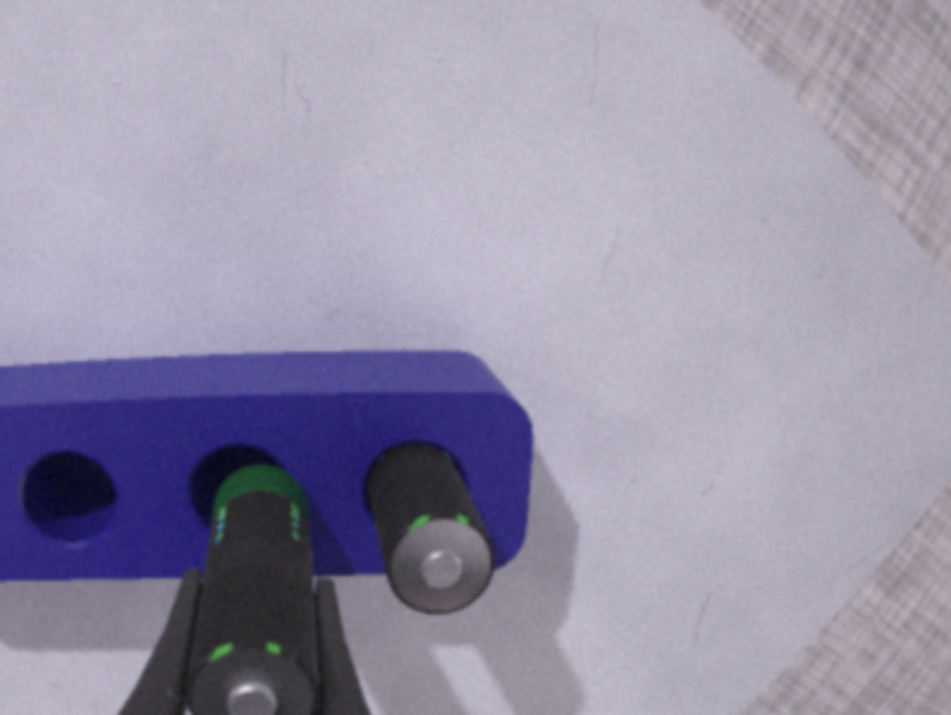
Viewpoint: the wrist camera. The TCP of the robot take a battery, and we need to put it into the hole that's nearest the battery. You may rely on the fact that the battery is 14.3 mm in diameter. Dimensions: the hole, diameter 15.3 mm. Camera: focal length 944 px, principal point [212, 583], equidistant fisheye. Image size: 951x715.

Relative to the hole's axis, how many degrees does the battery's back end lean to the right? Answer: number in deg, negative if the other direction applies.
1

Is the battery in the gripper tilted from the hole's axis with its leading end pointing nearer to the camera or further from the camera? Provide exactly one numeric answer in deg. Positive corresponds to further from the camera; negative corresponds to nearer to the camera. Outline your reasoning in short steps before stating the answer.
If it were straight, the battery would be seen about 22° from end-on
It's seen about 24° from end-on
Its back end leans 24 - 22 = 2° further from the camera, so its leading end points nearer to the camera
=> -2

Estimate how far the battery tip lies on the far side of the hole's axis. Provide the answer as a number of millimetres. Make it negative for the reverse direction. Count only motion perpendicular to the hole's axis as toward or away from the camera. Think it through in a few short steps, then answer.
Leading end at [261, 507], hole at [239, 495]
Gap along the axis ≈ 1.4 mm
Pushed straight in, it lands at [261, 504]
Its miss has a component of 7.1 px further from the camera
Scale that way ≈ 6.07 px/mm
Offset = 7.1 / 6.07 = 1.2 mm
=> 1.2

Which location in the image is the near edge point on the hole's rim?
[244, 447]

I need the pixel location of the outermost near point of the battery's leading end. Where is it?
[266, 464]

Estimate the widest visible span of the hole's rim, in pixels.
100 px

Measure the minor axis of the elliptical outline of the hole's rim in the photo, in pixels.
92 px

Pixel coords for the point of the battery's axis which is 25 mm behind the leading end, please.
[257, 586]

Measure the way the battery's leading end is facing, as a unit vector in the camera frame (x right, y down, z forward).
[0.06, -0.48, 0.88]

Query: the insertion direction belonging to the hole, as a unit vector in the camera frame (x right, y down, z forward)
[0.07, -0.44, 0.89]

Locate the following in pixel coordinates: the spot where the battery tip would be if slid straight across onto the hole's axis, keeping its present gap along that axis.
[239, 498]

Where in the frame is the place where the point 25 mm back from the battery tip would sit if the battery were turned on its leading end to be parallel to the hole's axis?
[256, 579]
